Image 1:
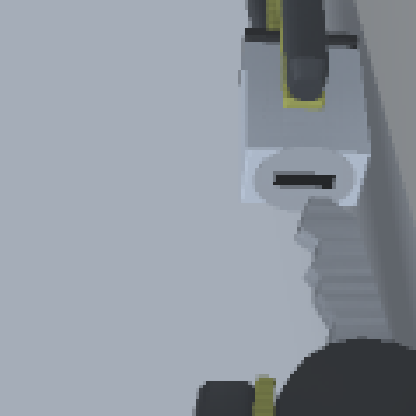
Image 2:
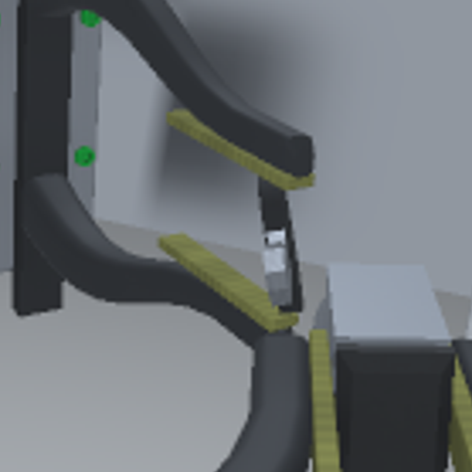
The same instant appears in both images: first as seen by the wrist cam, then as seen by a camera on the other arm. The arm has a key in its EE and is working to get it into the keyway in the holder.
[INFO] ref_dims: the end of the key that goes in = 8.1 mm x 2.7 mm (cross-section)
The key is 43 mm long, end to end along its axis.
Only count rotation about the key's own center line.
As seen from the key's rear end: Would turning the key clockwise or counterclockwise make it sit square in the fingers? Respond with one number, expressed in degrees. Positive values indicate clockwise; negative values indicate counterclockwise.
-16

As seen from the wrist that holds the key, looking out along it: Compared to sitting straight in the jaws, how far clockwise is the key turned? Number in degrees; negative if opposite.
16

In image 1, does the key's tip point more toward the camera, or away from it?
away

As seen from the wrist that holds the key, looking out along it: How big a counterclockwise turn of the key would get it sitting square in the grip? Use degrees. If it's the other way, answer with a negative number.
16
